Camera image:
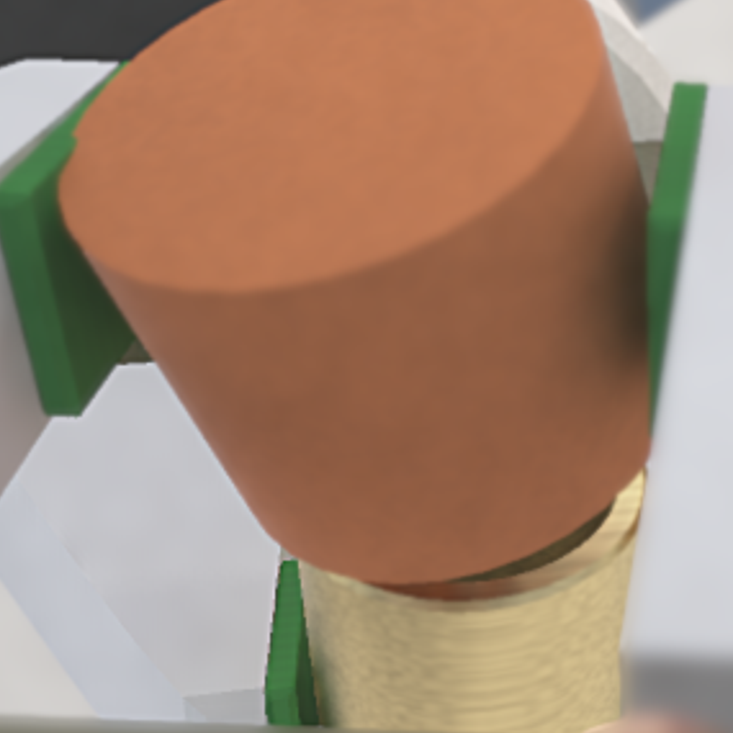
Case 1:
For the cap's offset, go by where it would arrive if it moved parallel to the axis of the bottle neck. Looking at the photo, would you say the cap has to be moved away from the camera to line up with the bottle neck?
Yes
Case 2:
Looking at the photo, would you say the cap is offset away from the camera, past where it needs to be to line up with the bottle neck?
No
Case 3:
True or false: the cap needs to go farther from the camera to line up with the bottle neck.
True
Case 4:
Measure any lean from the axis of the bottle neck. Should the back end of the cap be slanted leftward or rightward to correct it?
It should be slanted rightward.
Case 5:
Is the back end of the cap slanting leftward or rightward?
It slants leftward.
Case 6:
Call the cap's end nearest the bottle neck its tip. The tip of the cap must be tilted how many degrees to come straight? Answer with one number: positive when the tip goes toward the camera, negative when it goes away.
+10°
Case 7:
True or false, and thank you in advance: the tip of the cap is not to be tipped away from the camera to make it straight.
True
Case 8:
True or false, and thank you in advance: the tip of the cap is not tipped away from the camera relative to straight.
False
